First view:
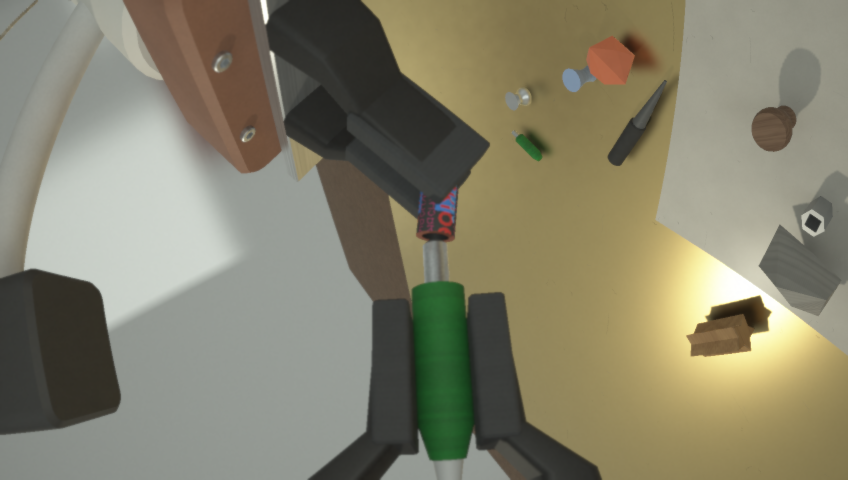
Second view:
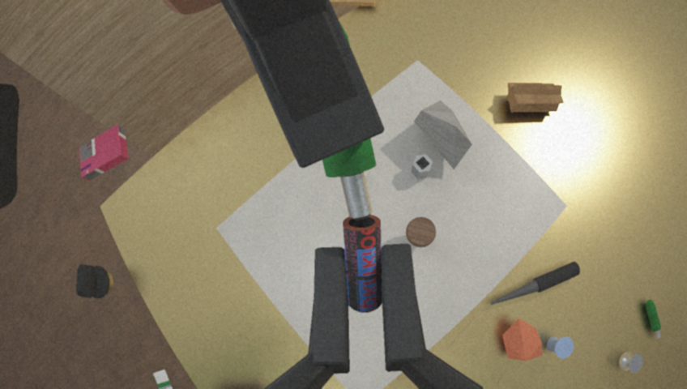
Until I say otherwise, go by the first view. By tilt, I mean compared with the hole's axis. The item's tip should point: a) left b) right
b
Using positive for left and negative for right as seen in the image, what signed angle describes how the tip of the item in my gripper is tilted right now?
8°
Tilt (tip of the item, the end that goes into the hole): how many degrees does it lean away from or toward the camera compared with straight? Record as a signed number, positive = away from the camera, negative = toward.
8°
